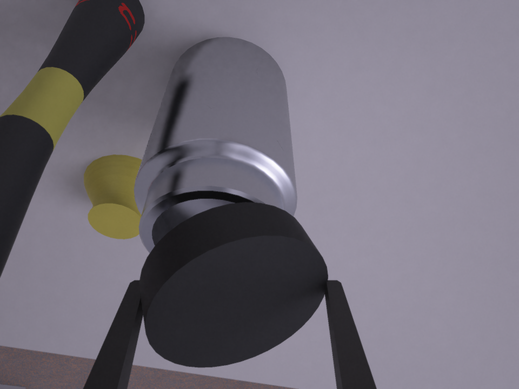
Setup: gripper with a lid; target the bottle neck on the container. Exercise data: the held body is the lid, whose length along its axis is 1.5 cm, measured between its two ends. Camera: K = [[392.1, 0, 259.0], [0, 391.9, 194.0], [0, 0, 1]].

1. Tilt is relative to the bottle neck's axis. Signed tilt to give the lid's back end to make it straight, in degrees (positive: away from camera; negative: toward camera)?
+10.1°

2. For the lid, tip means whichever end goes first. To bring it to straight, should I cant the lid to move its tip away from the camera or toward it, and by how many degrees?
Tip toward the camera, 10.1°

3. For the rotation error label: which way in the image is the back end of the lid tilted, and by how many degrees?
Right, 18.6°

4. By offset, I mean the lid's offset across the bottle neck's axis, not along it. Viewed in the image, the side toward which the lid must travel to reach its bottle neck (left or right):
Left
